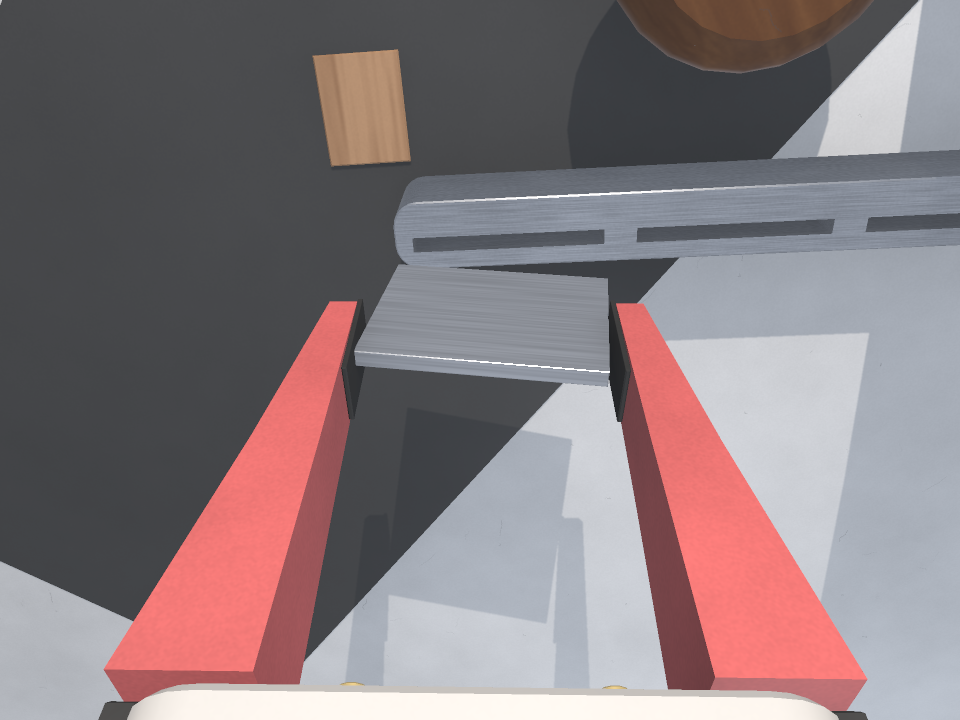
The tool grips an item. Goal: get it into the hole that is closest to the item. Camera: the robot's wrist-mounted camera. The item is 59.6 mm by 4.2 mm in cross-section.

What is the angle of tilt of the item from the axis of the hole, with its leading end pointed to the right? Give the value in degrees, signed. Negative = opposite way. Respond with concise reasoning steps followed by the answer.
Leading end at (501,277)
30 mm back along its center line: (488,331)
If it were straight, that would be at (502,324)
The difference has a component of 14.6 px to the left
At about 3.99 px/mm, that's 14.6 / 3.99 = 3.7 mm
Its back end leans asin(3.7 / 30) = 7° that way, so its leading end points to the right
Answer: 7

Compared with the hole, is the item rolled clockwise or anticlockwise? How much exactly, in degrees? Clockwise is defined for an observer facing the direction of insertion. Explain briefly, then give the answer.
Across its leading end, its midline runs from (399,270) to (607,284)
Matched to the hole, that would run from (399,276) to (607,278)
So it's rolled about 4° clockwise
Answer: clockwise, 4°

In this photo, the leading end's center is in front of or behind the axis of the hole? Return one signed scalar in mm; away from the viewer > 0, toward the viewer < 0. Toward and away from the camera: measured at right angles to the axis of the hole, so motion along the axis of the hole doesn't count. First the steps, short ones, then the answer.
Leading end at (501,277), hole at (508,241)
Gap along the axis ≈ 25.7 mm
Pushed straight in, it lands at (500,245)
Its miss has a component of 4.3 px away from the viewer
Scale that way ≈ 3.02 px/mm
Offset = 4.3 / 3.02 = 1.4 mm
Answer: 1.4

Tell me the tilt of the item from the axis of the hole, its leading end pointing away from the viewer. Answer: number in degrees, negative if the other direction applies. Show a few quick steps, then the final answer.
If it were straight, the item would be seen about 23° from end-on
It's seen about 27° from end-on
Its back end leans 27 - 23 = 4° away from the viewer, so its leading end points toward the viewer
Answer: -4

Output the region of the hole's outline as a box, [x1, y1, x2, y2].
[412, 229, 604, 252]

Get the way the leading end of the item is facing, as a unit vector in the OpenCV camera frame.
[0.14, -0.55, 0.83]

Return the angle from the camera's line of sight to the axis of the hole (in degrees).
20°

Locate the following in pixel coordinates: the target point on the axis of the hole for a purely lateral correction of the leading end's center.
(509,272)

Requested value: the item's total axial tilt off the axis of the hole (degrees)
8°

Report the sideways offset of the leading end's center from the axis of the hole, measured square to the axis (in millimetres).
2.8 mm
